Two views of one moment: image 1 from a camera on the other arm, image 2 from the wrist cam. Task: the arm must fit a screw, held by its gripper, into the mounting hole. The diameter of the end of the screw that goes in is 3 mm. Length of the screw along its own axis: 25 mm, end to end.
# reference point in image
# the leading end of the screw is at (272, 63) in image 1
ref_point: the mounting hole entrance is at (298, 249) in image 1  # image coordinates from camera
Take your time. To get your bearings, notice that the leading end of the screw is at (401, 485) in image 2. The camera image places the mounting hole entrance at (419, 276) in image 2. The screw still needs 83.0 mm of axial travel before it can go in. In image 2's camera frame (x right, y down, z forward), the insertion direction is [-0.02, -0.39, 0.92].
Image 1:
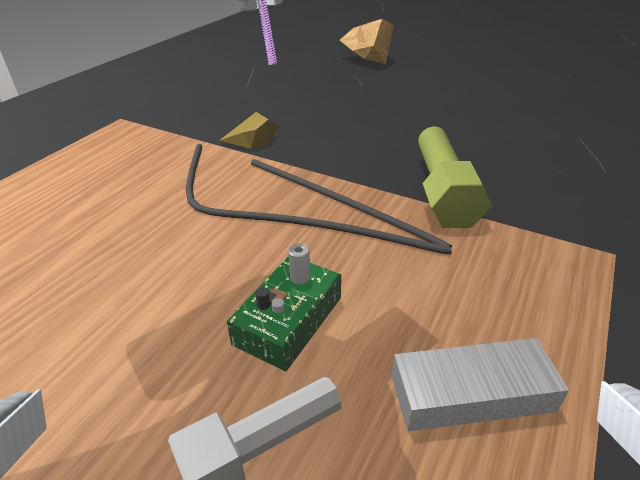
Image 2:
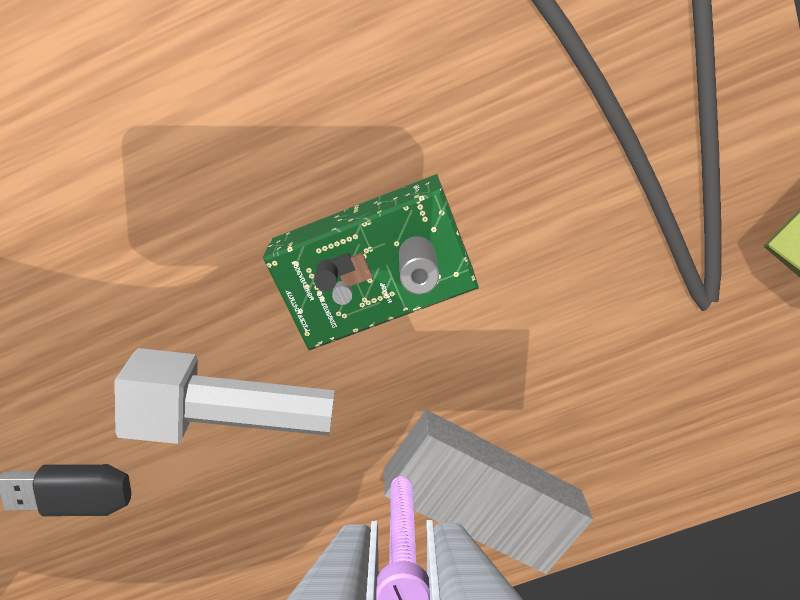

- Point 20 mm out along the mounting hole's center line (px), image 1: (297, 212)
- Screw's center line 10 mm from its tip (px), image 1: (267, 32)
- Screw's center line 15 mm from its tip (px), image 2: (402, 546)
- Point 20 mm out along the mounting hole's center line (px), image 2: (423, 310)
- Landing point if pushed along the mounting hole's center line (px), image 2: (394, 269)
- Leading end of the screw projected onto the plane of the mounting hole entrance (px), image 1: (285, 252)
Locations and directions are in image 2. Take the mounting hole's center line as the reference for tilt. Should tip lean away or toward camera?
toward
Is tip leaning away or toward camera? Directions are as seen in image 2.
away
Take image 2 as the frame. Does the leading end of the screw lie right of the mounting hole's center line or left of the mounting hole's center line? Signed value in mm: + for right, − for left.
-5.9
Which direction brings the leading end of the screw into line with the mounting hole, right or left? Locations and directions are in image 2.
Right
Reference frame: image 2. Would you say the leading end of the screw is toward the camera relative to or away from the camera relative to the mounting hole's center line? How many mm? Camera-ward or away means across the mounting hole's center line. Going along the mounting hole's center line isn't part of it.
Toward, 2.3 mm
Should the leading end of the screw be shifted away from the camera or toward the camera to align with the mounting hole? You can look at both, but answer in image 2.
Away
